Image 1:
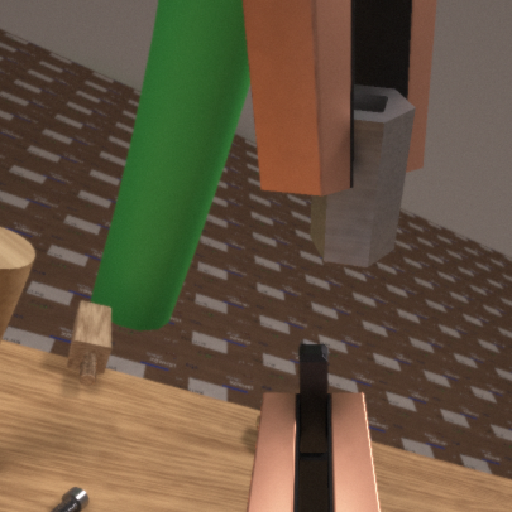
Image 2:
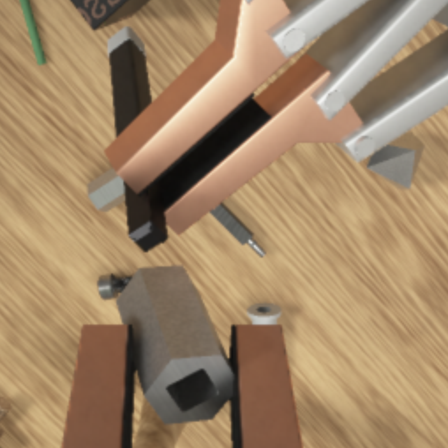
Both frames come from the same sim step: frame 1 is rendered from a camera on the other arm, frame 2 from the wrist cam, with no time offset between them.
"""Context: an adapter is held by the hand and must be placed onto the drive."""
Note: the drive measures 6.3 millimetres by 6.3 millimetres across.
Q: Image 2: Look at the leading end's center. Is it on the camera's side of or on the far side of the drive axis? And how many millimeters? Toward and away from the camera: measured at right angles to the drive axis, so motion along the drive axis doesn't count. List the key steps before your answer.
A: Image 2: leading end at (158, 297), drive at (148, 241)
Image 1: leading end at (351, 244), drive at (313, 349)
Let g be the gap along the axis, d the offset away from image 2's camera, and s the offset to the right in image 2
s ≈ 0.5 mm
In image 2 it looks 10.2 mm out along the axis: 0.64 g + 0.77 d = 10.2
In image 1 it looks 7.0 mm across the axis (right is positive): -0.85 d - 0.53 s = 7.0
Solving: g = 26.2 mm, d = -8.5 mm
So: camera's side, 8.5 mm
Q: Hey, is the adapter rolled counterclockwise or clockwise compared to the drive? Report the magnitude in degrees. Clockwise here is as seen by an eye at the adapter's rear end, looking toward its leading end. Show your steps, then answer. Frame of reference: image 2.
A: Across its leading end, its midline runs from (125, 314) to (191, 279)
Matched to the drive, that would run from (129, 319) to (187, 274)
So it's rolled about 12° clockwise
So: clockwise, 12 degrees
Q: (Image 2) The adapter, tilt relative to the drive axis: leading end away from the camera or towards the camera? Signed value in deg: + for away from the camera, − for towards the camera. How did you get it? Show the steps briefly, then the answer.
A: If it were straight, the adapter would be seen about 44° from end-on
It's seen about 38° from end-on
Its rear end leans 44 - 38 = 6° towards the camera, so its leading end points away from the camera
So: 6
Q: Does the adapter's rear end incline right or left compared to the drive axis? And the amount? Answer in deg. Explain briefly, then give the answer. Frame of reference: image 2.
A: Leading end at (158, 297)
20 mm back along its center line: (184, 368)
If it were straight, that would be at (168, 381)
The difference has a component of 17.4 px right
At about 6.16 px/mm, that's 17.4 / 6.16 = 2.8 mm
Its rear end leans asin(2.8 / 20) = 8° that way, so its leading end points left
So: right, 8 degrees
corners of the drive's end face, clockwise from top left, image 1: (301, 342), (325, 342), (325, 355), (301, 355)
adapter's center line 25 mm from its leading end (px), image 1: (364, 105)
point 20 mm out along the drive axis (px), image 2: (156, 307)
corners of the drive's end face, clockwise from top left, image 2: (131, 240), (151, 227), (166, 242), (146, 254)
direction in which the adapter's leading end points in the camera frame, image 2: [-0.22, -0.59, 0.78]
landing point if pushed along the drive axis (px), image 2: (147, 208)
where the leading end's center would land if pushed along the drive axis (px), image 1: (346, 361)
